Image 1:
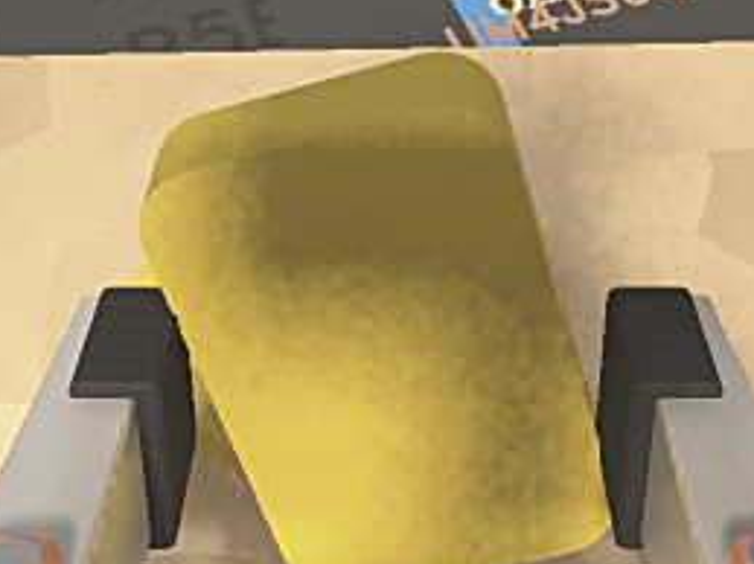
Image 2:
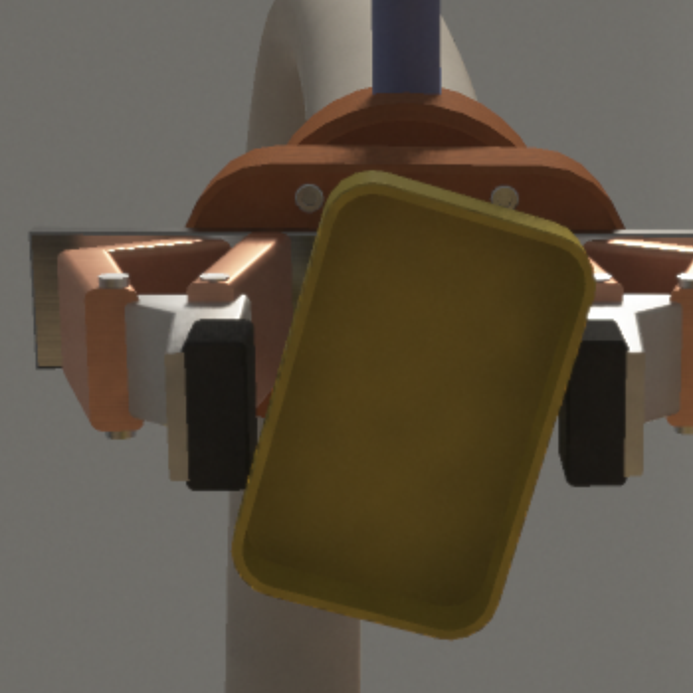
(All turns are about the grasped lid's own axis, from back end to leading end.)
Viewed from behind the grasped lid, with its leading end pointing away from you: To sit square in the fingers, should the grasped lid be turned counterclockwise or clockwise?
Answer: clockwise

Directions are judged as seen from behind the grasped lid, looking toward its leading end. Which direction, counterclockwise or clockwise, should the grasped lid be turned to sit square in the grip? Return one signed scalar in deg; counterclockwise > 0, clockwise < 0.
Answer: -16

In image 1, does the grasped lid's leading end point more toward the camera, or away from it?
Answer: away
